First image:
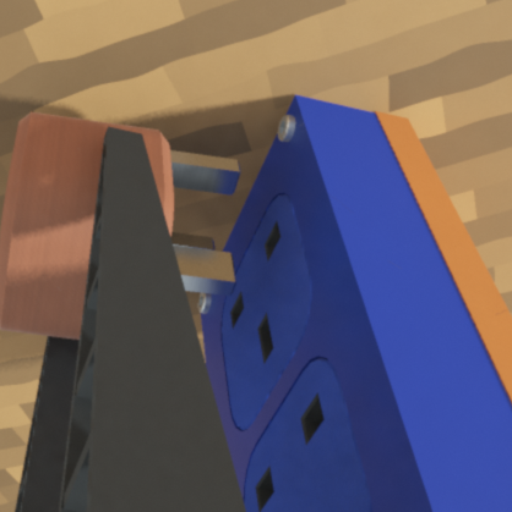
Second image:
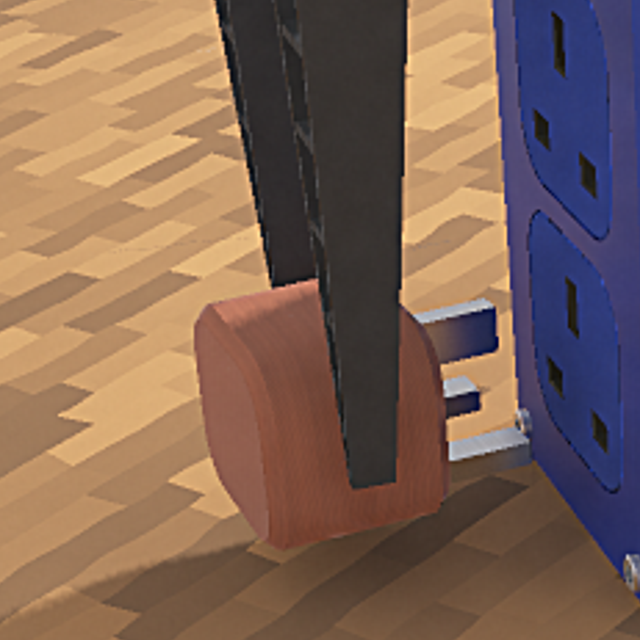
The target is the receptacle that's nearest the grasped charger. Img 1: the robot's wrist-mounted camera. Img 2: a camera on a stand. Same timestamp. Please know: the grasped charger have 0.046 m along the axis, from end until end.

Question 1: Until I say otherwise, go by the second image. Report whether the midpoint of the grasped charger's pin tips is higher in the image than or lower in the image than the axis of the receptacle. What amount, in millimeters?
0.0 mm
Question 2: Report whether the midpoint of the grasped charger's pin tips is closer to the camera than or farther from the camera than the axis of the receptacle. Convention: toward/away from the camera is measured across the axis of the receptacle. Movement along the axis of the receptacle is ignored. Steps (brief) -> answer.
The second image: leading end at (496, 366), receptacle at (574, 350)
The first image: leading end at (228, 248), receptacle at (260, 309)
Let g be the gap along the axis, d the offset away from the second image's camera, and s the offset downward in the second image
s ≈ 0.0 mm
In the second image it looks 12.8 mm out along the axis: 0.96 g + 0.27 d = 12.8
In the first image it looks -11.0 mm across the axis (down is positive): -0.95 d - 0.32 s = -11.0
Solving: g = 10.1 mm, d = 11.6 mm
=> farther
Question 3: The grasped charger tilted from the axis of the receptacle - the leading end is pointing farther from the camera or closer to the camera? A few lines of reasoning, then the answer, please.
If it were straight, the grasped charger would be seen about 76° from end-on
It's seen about 71° from end-on
Its tail end leans 76 - 71 = 5° closer to the camera, so its leading end points farther from the camera
=> farther
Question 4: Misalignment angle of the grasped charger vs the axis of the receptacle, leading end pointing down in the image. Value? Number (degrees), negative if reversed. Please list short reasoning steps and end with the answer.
Leading end at (496, 366)
30 mm back along its center line: (323, 407)
If it were straight, that would be at (318, 401)
The difference has a component of 7.0 px down in the image
At about 6.17 px/mm, that's 7.0 / 6.17 = 1.1 mm
Its tail end leans asin(1.1 / 30) = 2° that way, so its leading end points up in the image
=> -2
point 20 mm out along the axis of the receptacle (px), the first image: (167, 291)
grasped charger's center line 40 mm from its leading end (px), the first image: (34, 222)
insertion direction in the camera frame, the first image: [0.97, 0.21, 0.12]
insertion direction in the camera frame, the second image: [0.97, -0.20, 0.11]
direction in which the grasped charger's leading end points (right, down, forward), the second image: [0.95, -0.24, 0.19]
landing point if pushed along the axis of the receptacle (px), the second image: (555, 354)
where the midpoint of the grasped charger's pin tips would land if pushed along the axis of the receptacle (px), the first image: (274, 257)
